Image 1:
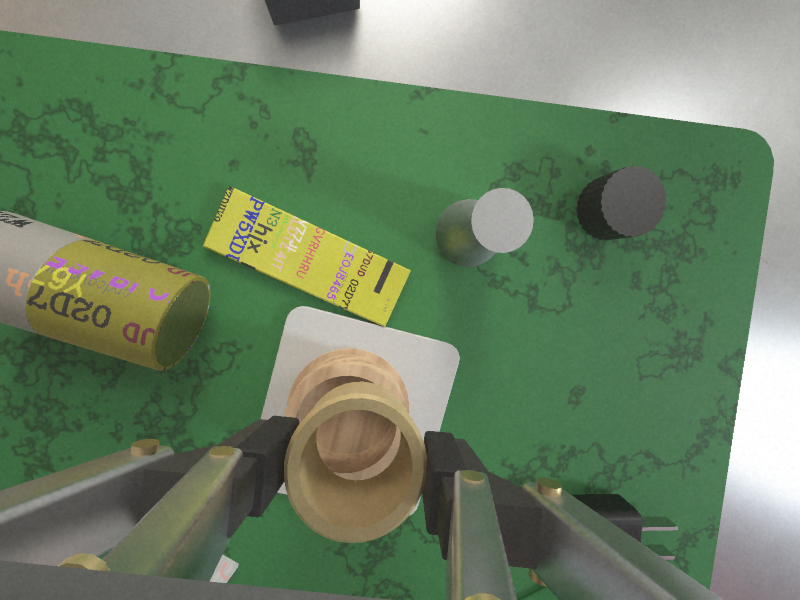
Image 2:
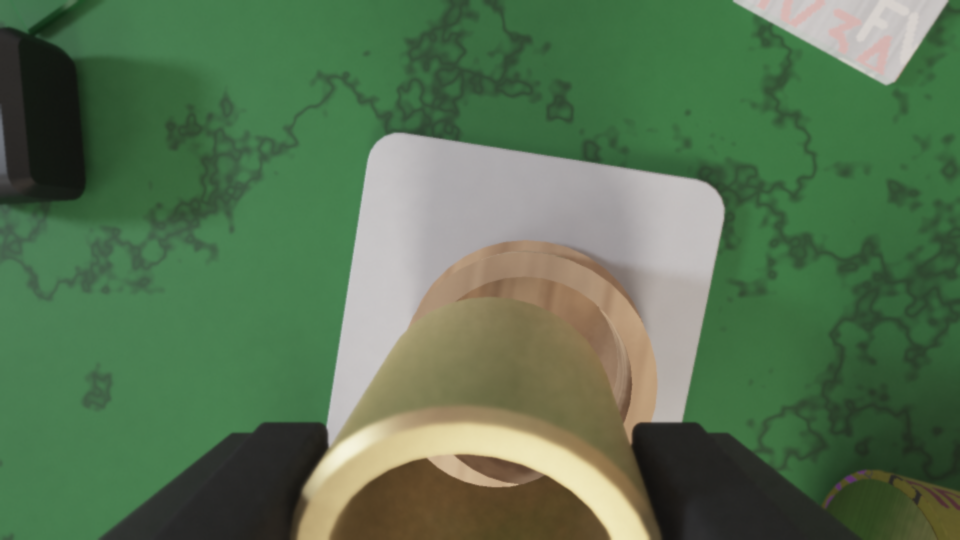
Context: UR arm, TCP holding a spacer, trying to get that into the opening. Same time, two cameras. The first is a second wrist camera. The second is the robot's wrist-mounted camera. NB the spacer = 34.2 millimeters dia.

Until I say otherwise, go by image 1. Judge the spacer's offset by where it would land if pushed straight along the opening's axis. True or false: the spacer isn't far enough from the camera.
True
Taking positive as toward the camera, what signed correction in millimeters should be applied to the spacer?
-1.1 mm
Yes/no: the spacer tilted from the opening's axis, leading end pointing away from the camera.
Yes
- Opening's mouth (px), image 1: (346,424)
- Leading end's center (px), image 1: (358,436)
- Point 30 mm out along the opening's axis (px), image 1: (340,472)
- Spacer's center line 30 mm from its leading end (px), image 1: (356,467)
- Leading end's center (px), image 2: (492,408)
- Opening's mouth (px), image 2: (524,382)
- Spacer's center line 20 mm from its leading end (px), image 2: (480,504)
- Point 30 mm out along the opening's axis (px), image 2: (519,459)
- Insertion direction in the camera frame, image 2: [0.10, -0.06, 0.99]
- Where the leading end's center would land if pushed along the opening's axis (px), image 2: (497,387)
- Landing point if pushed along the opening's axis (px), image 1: (359,422)
